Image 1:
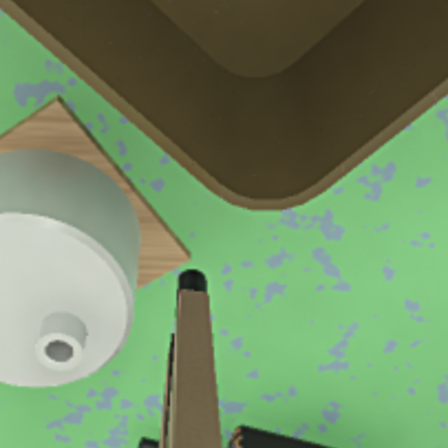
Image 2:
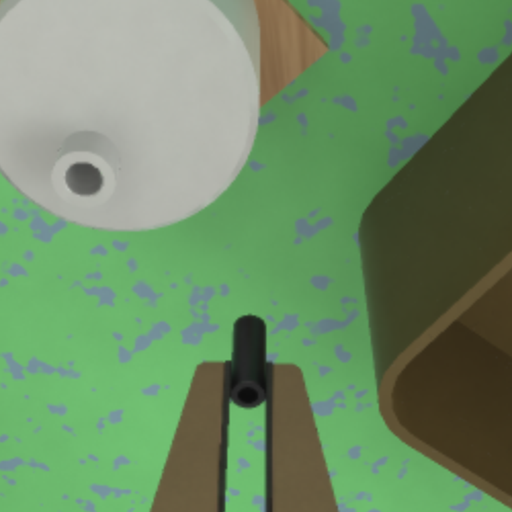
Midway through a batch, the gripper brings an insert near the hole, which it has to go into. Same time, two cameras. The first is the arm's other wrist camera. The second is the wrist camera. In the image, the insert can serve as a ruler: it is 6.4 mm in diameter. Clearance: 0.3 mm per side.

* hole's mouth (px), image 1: (59, 352)
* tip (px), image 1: (192, 280)
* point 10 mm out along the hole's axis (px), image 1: (53, 379)
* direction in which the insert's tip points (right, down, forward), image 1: [0.06, -0.59, 0.81]
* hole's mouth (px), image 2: (83, 180)
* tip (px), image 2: (249, 328)
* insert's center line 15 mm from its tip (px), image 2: (248, 377)
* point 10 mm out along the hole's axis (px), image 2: (75, 207)
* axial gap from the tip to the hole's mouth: 6.8 mm
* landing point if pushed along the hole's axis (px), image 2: (250, 308)
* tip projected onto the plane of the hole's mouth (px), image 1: (192, 263)

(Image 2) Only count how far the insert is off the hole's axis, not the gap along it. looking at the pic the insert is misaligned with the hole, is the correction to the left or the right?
to the left

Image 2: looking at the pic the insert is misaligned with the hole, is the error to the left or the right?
to the right

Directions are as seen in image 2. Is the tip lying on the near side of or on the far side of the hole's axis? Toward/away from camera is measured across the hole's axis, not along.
far side

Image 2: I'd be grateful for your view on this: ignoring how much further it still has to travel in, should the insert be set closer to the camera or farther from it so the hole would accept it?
closer
